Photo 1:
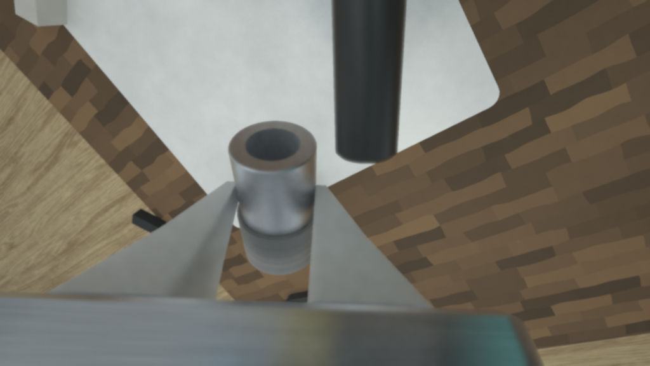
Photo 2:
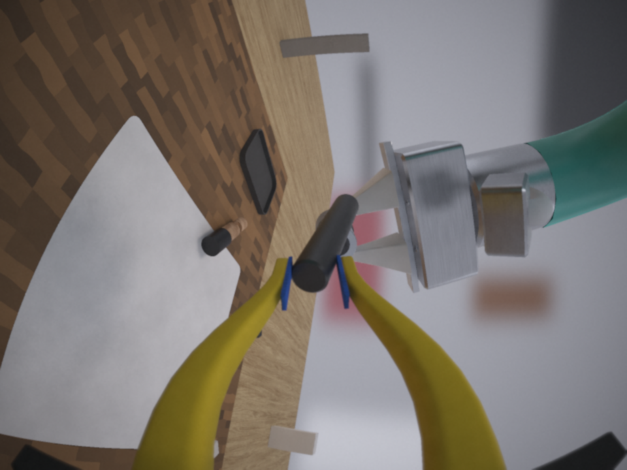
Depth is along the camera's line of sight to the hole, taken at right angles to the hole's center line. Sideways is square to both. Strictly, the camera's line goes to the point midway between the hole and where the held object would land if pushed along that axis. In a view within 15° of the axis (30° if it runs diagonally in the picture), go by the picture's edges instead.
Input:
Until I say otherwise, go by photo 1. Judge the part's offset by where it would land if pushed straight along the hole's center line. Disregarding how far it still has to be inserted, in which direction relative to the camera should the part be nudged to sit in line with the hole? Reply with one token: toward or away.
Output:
away

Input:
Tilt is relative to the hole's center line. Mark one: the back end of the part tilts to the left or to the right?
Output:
left

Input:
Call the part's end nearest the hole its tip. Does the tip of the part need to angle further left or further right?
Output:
Further left

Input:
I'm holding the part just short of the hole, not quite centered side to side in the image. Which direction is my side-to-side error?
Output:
Rightward.

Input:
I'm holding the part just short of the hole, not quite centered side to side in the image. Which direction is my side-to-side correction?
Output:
Leftward.

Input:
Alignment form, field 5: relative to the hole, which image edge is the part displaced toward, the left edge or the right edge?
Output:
Right edge

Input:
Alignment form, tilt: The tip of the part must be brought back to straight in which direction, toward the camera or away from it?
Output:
The tip must be brought back 18° away from the camera.

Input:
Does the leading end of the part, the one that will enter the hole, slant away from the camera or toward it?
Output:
toward

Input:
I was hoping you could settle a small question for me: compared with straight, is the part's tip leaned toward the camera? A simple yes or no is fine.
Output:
Yes
